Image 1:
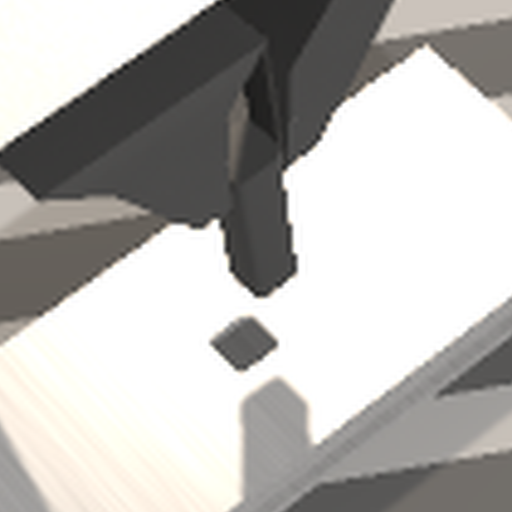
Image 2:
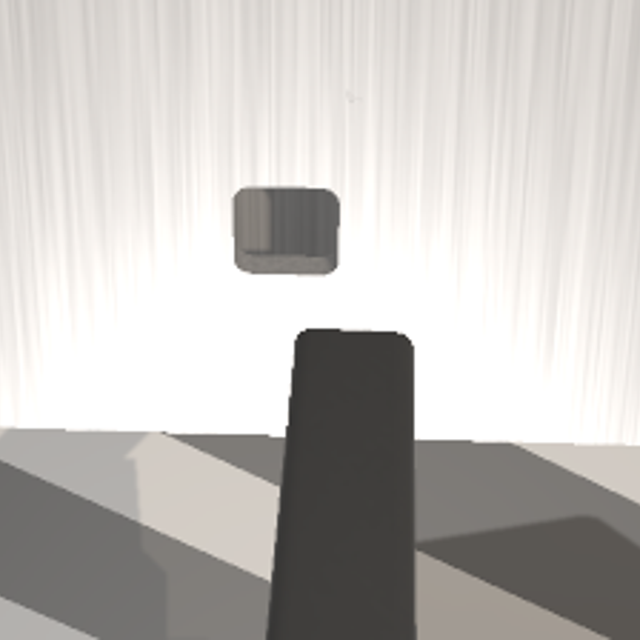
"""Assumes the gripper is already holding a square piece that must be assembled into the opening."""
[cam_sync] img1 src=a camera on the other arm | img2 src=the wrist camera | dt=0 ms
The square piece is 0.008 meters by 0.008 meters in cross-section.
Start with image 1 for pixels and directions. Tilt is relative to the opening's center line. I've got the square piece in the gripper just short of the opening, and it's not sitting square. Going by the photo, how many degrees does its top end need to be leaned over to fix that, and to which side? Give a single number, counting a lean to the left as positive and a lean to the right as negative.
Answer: -2°

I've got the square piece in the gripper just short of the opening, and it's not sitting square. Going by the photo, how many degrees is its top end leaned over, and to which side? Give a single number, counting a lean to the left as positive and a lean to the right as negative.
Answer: 2°

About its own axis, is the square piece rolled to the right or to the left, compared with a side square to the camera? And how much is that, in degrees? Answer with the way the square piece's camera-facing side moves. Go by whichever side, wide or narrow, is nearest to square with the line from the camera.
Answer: right, 31°

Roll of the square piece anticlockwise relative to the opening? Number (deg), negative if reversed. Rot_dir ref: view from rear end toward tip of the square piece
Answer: 1

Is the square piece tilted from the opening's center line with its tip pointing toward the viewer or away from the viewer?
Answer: away

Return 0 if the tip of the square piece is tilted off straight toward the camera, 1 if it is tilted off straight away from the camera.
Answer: 1

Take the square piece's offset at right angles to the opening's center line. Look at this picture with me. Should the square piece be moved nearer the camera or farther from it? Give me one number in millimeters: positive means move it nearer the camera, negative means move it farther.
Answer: +3 mm

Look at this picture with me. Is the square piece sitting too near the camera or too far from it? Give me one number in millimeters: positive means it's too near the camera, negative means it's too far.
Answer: -3 mm

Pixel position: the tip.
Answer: (263, 270)

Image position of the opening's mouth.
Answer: (243, 342)

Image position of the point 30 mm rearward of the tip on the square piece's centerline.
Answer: (242, 152)

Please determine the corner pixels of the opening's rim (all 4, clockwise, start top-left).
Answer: (205, 340), (247, 310), (282, 345), (239, 376)

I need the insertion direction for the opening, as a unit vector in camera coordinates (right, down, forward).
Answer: [0.07, 0.48, 0.87]

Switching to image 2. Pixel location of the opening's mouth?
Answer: (286, 231)

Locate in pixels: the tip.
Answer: (353, 376)

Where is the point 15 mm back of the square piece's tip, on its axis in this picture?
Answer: (345, 569)

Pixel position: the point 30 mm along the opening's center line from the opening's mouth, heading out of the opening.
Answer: (269, 565)

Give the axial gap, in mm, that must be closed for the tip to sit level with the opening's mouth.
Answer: 15 mm

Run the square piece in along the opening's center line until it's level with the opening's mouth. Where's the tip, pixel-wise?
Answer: (351, 232)

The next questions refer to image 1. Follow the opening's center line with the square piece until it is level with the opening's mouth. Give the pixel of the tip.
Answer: (269, 323)

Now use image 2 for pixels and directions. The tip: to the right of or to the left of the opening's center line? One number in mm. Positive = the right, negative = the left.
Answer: 5

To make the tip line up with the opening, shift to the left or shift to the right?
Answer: left
